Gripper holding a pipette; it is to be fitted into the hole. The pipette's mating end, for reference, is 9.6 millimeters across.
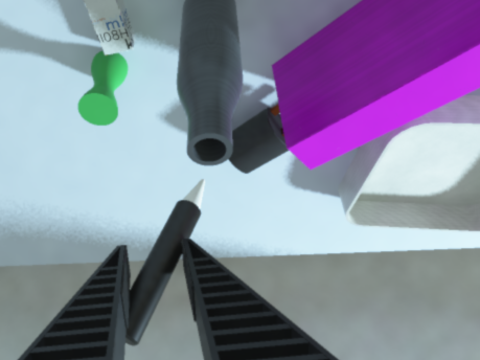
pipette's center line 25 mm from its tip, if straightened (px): [202, 224]
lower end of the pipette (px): [203, 180]

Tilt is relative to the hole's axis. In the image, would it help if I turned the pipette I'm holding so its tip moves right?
No
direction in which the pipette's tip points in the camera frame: [0.44, -0.74, 0.50]
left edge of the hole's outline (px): [192, 150]
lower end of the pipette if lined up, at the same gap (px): [209, 175]
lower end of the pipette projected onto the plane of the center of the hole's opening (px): [203, 154]
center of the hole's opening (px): [209, 150]

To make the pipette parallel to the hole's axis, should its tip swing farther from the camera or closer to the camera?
farther

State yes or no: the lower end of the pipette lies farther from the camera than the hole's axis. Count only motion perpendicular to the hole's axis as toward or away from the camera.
yes

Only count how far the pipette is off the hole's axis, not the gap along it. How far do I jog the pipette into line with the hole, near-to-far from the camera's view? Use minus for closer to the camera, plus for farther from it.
-2.9 mm

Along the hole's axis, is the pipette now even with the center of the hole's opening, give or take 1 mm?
no
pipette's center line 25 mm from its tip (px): [181, 221]
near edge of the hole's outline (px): [209, 138]
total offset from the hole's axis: 4.1 mm
